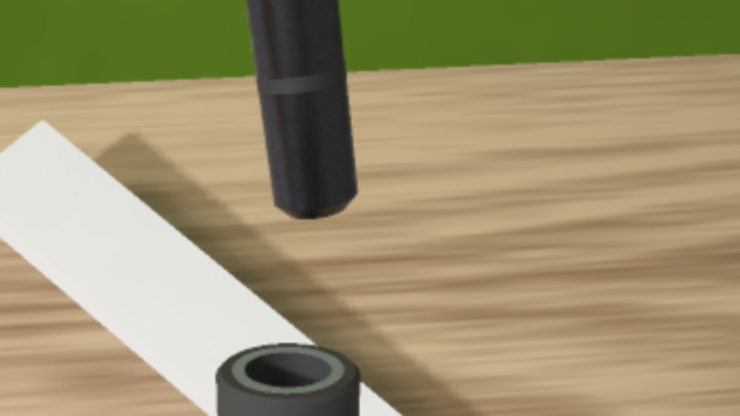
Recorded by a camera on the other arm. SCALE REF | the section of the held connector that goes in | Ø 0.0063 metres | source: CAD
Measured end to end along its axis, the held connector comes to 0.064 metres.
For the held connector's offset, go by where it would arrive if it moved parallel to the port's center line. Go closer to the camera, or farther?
Closer.
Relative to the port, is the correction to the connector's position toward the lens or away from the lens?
Toward the lens
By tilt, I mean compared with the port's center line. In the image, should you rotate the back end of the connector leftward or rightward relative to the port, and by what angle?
Rightward, 8°
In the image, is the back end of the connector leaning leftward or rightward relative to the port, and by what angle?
Leftward, 8°
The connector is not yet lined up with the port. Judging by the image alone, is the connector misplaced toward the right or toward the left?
Toward the right
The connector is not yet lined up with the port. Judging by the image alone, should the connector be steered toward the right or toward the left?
Toward the left
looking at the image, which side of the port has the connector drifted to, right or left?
right
